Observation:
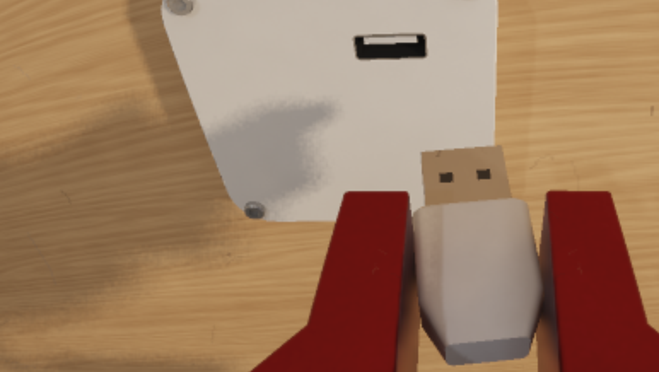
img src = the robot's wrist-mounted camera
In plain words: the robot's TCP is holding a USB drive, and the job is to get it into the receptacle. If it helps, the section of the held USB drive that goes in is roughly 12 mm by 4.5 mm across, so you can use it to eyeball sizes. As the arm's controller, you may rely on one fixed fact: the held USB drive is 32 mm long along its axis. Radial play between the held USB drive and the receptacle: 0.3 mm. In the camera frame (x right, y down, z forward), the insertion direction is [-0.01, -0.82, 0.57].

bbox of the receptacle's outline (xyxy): [354, 34, 425, 58]
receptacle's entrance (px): [390, 46]
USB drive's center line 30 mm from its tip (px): [485, 336]

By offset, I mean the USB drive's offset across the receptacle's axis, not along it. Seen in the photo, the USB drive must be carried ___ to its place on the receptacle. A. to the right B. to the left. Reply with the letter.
B
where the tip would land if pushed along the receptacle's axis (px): [464, 40]
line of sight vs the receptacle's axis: 37°
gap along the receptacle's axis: 30 mm
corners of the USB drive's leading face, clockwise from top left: [420, 150], [501, 143], [501, 164], [421, 171]
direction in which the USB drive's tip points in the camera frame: [-0.12, -0.83, 0.54]

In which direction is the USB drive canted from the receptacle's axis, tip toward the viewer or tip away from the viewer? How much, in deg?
toward, 1°

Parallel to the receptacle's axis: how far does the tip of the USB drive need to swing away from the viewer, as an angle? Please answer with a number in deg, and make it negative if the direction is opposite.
1
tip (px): [461, 157]

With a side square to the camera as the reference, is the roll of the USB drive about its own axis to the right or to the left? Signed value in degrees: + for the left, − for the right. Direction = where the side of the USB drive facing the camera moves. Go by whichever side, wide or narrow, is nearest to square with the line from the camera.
-4

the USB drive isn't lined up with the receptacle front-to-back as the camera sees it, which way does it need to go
back, away from the camera
